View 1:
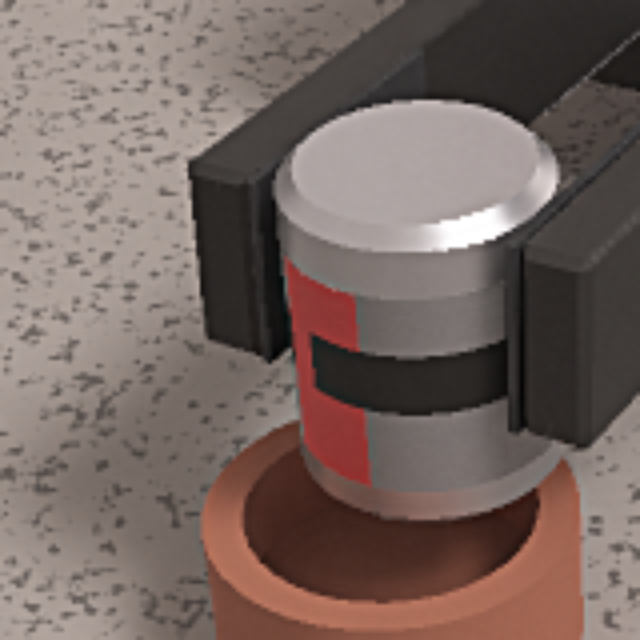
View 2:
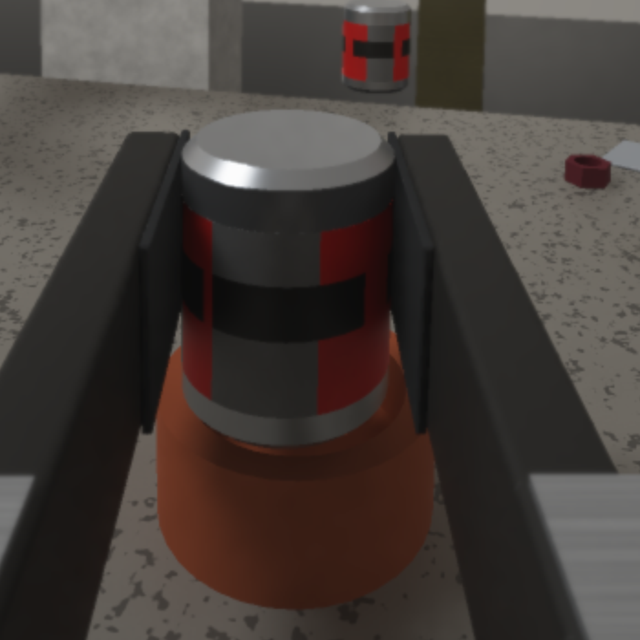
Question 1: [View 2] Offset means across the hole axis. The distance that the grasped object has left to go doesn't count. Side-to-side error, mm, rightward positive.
-1.8 mm
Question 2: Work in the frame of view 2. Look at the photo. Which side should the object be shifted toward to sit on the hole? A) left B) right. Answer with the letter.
B
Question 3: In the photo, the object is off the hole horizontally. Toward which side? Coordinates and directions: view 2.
The left side
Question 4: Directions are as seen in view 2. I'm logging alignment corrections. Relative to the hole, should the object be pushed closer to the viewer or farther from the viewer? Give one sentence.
It should be pushed farther from the viewer.
